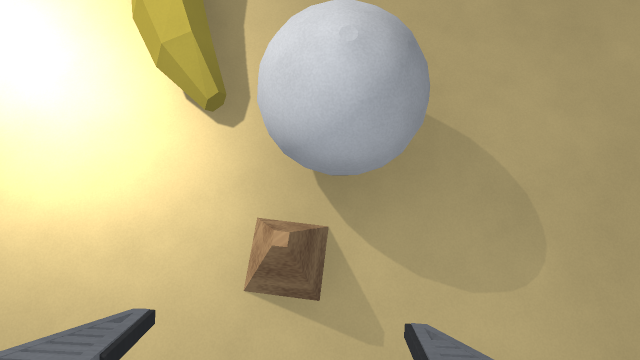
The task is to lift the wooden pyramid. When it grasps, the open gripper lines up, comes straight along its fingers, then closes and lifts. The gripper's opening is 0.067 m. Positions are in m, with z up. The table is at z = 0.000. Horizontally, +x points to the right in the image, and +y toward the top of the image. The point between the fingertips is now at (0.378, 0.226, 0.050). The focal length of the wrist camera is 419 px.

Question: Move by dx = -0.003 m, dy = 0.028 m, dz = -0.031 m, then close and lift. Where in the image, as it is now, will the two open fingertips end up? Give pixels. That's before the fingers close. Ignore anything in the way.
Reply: (189, 241) and (374, 251)

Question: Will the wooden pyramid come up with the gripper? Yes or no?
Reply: Yes

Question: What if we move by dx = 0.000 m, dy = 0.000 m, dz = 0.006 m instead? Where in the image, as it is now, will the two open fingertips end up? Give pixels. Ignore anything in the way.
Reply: (147, 315) and (408, 329)

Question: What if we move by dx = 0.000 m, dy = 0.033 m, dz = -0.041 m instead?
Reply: (205, 234) and (377, 243)
